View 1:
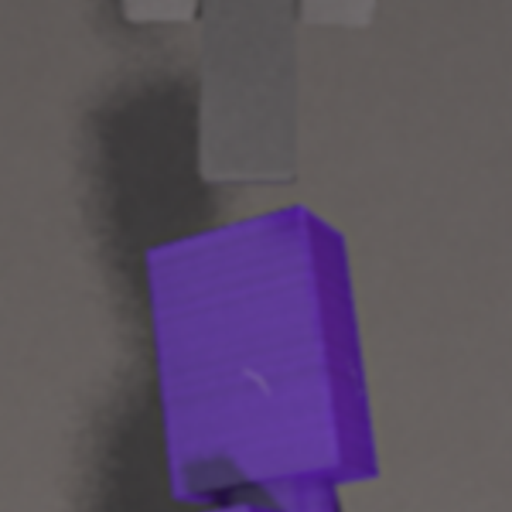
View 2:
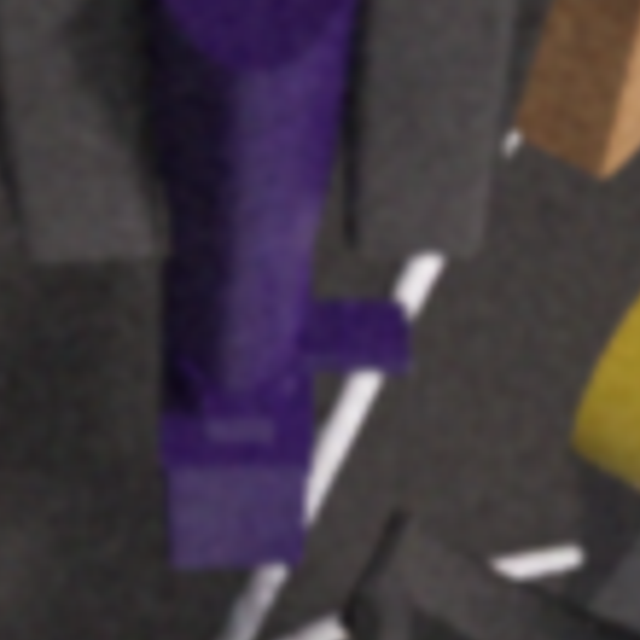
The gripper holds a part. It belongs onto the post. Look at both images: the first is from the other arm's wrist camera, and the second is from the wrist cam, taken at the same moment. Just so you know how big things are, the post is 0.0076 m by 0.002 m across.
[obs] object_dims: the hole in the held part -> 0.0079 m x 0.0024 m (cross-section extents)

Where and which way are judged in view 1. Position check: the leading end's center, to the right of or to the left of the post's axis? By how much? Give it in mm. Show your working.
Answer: Leading end at (245, 241), post at (248, 182)
Gap along the axis ≈ 1.6 mm
Pushed straight on, it lands at (245, 224)
Its miss has a component of 2.8 px to the left
Scale that way ≈ 11.92 px/mm
Offset = 2.8 / 11.92 = 0.2 mm
So: Left, 0.2 mm
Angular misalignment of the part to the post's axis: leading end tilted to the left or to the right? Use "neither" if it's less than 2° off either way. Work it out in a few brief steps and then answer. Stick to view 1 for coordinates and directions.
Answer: Leading end at (245, 241)
20 mm back along its center line: (273, 460)
If it were straight, that would be at (244, 465)
The difference has a component of 29.0 px to the right
At about 11.6 px/mm, that's 29.0 / 11.6 = 2.5 mm
Its back end leans asin(2.5 / 20) = 7° that way, so its leading end points to the left
So: Left
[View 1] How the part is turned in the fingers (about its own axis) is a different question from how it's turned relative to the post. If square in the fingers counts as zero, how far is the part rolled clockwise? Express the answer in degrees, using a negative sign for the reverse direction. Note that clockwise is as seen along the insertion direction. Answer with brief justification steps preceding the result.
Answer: Across its leading end, its midline runs from (170, 263) to (324, 218)
Square in the fingers, that would run from (170, 263) to (325, 218)
So it's rolled about 0°
So: 0
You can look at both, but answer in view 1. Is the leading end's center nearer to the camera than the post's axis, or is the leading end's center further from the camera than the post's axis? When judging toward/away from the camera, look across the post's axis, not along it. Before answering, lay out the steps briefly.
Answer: View 1: leading end at (245, 241), post at (248, 182)
View 2: leading end at (233, 471), post at (389, 548)
Let g be the gap along the axis, d the offset away from view 1's camera, and s the offset to the right in view 1
s ≈ -0.2 mm
In view 1 it looks 5.2 mm out along the axis: 0.96 g + 0.29 d = 5.2
In view 2 it looks -12.0 mm across the axis (right is positive): -0.93 d - 0.36 s = -12.0
Solving: g = 1.5 mm, d = 13.0 mm
So: Further
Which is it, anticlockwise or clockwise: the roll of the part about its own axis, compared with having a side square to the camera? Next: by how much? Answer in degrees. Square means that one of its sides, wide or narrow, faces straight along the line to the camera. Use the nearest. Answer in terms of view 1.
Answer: Anticlockwise, 24°
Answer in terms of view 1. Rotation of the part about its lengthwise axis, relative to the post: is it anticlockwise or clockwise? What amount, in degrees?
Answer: Anticlockwise, 24°
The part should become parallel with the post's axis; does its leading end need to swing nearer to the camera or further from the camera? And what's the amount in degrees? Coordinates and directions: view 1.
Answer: Nearer, 7°
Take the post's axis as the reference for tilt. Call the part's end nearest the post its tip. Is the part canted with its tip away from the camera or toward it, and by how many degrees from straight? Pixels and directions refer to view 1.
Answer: Tip away from the camera, 7°
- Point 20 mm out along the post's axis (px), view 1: (247, 434)
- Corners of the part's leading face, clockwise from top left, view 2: (167, 377), (298, 377), (301, 568), (167, 569)
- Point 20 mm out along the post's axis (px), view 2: (397, 414)
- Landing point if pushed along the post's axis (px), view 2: (234, 481)
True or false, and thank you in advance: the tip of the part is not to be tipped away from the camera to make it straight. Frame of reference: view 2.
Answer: True
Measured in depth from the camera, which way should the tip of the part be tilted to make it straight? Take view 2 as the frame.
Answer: Toward the camera
